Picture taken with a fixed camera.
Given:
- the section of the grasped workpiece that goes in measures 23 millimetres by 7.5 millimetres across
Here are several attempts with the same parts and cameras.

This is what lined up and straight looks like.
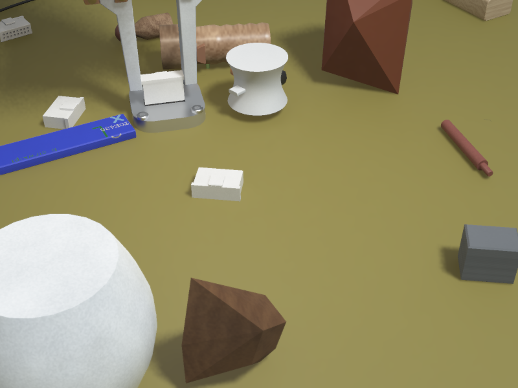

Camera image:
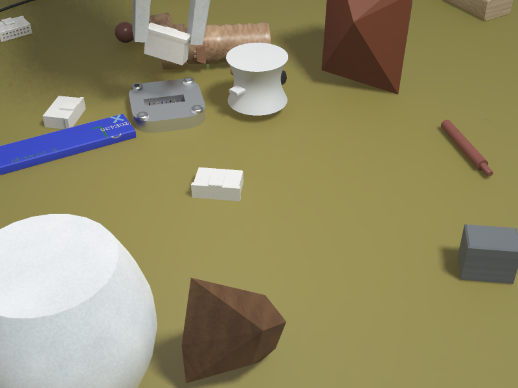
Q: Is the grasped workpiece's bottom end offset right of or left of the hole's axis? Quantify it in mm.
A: Right, 3.2 mm
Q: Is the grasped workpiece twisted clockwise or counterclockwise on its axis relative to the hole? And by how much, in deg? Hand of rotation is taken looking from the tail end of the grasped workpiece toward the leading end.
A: Clockwise, 31 degrees
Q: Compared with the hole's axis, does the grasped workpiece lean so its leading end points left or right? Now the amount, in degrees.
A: Left, 10 degrees
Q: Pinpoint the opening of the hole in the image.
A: (164, 100)
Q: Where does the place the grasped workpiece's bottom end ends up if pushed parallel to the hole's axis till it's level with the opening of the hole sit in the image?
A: (170, 103)
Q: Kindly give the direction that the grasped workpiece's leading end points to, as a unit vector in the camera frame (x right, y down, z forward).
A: [-0.16, 0.78, 0.60]
